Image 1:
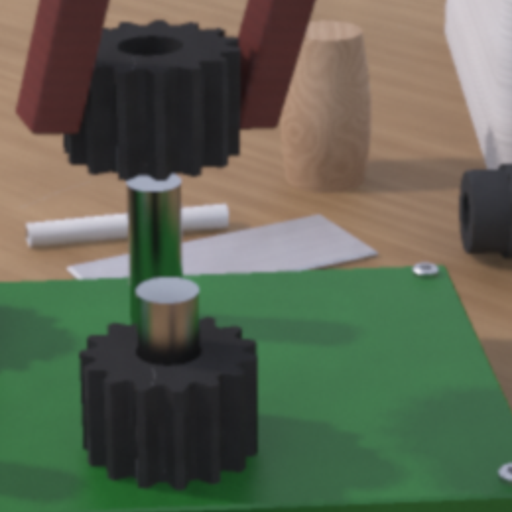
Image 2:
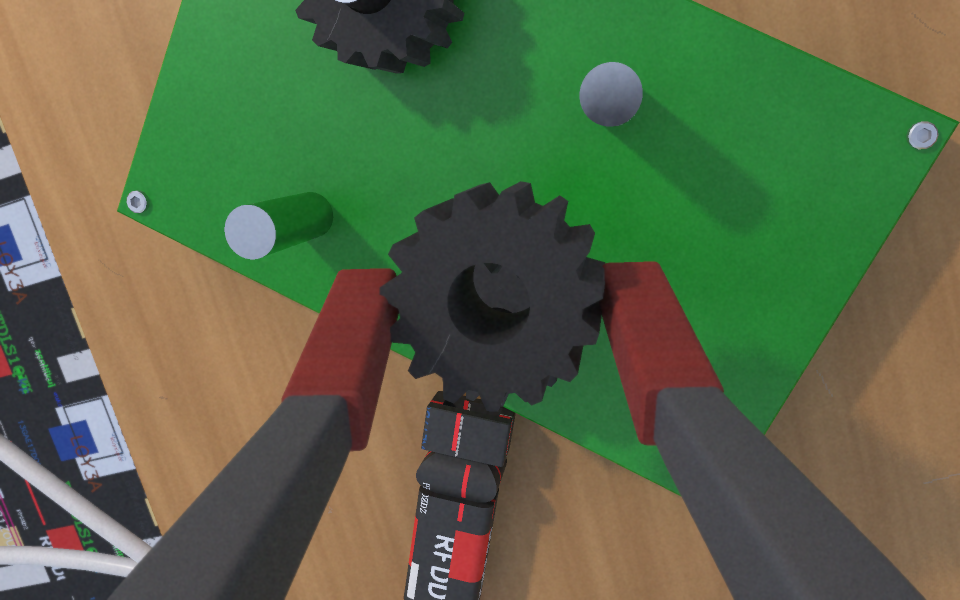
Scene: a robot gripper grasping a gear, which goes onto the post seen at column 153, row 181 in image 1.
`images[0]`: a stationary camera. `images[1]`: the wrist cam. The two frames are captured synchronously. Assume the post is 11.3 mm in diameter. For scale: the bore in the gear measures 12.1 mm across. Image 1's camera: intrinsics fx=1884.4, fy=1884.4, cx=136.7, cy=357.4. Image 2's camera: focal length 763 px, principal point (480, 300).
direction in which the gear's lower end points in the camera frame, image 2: [0.18, -0.22, 0.96]
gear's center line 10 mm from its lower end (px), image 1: (151, 97)
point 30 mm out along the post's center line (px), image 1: (150, 39)
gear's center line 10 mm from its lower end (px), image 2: (499, 290)
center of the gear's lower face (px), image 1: (152, 149)
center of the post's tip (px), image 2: (610, 94)
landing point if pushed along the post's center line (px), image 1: (154, 246)
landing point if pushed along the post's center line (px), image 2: (523, 259)
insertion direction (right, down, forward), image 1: [0.03, 0.90, 0.44]
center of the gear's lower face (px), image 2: (508, 278)
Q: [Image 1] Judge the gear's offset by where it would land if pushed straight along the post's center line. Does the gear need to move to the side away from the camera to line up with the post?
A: Yes
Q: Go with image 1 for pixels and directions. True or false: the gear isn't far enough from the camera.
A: True
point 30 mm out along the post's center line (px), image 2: (606, 86)
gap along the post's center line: 19.4 mm
